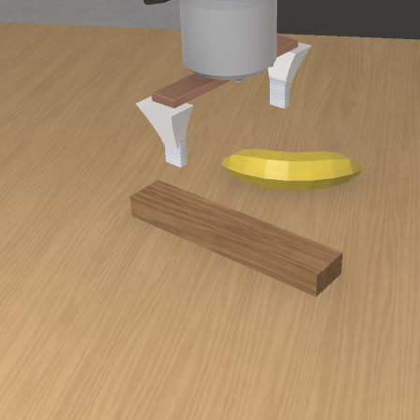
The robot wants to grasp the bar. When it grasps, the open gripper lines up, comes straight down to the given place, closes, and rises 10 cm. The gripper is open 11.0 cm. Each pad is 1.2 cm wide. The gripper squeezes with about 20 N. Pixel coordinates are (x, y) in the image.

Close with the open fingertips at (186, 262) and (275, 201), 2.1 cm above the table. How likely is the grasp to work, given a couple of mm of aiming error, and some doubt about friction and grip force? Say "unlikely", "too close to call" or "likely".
too close to call
